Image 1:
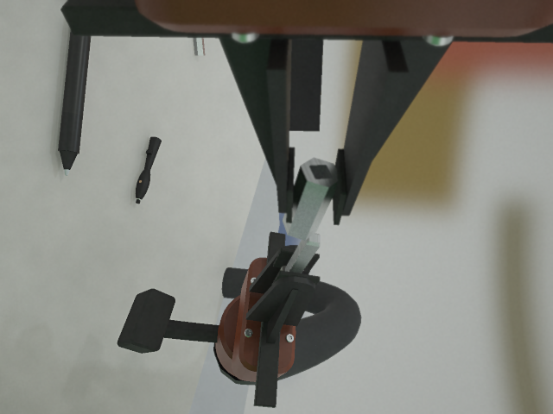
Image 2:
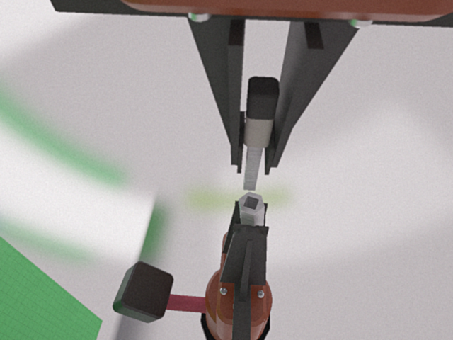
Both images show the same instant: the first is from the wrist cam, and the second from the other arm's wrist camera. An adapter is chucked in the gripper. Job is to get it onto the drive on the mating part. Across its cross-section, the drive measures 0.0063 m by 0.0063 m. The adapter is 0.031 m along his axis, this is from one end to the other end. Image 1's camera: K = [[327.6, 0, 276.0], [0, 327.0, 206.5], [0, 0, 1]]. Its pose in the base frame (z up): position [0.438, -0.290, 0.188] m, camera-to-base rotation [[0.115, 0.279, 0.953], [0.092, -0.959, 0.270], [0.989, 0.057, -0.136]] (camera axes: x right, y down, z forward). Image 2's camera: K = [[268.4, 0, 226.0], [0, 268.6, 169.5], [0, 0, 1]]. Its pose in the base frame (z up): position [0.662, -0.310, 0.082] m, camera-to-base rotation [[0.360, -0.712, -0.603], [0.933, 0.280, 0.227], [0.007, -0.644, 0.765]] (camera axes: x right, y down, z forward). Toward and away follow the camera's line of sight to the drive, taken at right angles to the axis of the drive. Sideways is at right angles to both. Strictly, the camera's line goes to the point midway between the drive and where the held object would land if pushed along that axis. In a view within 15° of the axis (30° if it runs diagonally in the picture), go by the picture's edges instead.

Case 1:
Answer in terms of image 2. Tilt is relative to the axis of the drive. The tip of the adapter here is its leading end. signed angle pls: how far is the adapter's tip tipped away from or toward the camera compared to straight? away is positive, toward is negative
+2°
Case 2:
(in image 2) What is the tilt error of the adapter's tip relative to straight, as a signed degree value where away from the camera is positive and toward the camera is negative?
+2°
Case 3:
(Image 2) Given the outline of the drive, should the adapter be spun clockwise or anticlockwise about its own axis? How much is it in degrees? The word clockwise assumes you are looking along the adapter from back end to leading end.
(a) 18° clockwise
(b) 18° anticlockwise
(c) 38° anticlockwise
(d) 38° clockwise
a
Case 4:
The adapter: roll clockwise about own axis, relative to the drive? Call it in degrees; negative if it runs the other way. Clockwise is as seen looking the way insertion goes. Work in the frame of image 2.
-18
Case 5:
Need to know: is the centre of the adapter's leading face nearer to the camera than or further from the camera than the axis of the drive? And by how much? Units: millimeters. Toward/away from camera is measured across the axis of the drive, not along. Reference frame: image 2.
7 mm nearer
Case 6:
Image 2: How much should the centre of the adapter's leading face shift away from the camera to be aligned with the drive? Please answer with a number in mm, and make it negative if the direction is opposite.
+7
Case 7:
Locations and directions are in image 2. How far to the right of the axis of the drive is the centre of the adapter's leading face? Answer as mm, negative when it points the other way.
+2
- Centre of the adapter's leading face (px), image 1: (299, 226)
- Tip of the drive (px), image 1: (313, 237)
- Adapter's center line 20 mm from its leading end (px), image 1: (312, 193)
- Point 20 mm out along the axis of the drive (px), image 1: (330, 211)
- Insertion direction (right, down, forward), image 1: [-0.22, 0.56, 0.80]
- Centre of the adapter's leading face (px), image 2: (251, 202)
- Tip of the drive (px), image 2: (249, 186)
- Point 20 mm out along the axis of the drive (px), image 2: (246, 202)
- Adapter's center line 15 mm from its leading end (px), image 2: (251, 215)
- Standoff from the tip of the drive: 4 mm
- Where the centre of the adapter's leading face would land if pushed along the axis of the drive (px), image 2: (251, 199)
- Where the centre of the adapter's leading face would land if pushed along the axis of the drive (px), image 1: (296, 231)
